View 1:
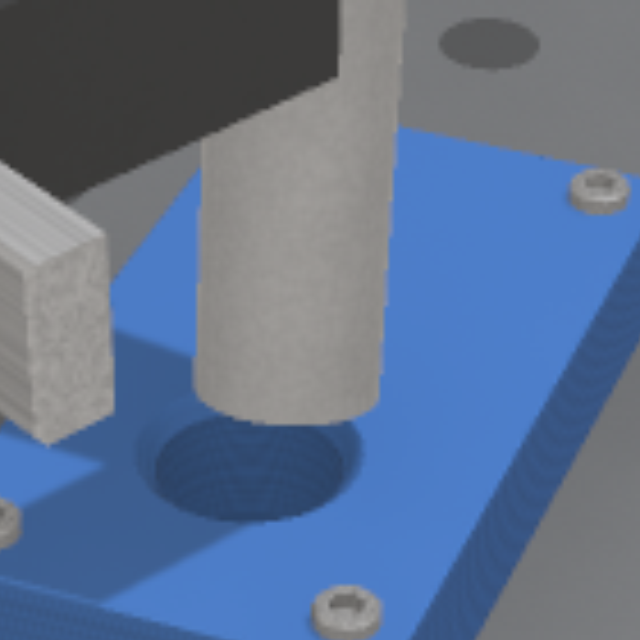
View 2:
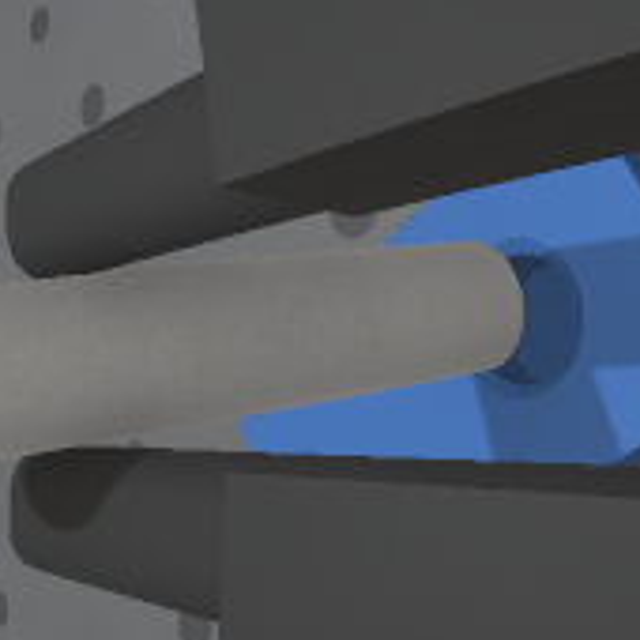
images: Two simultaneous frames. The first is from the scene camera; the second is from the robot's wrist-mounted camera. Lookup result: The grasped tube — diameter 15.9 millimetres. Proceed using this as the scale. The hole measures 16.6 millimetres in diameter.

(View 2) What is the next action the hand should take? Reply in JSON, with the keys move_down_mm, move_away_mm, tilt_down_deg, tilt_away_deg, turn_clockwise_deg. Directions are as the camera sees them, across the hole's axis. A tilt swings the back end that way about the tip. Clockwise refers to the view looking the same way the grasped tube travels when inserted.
{"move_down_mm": 0.5, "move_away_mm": -3.4, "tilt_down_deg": -11, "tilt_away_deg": -9, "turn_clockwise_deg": 0}
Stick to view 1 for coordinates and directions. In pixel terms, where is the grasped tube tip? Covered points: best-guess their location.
[287, 390]
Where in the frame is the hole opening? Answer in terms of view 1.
[249, 451]
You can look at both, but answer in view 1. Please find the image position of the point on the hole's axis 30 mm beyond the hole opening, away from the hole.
[246, 141]
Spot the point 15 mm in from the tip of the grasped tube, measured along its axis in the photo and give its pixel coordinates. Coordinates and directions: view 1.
[295, 218]
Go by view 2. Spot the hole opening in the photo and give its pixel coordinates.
[517, 318]
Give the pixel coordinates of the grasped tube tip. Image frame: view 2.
[476, 306]
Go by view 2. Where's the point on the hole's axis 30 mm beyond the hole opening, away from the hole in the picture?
[387, 294]
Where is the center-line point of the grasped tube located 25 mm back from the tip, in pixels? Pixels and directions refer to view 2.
[334, 324]
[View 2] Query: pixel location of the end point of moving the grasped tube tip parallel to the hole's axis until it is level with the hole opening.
[496, 310]
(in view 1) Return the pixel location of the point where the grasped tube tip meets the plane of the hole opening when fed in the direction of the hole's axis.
[286, 444]
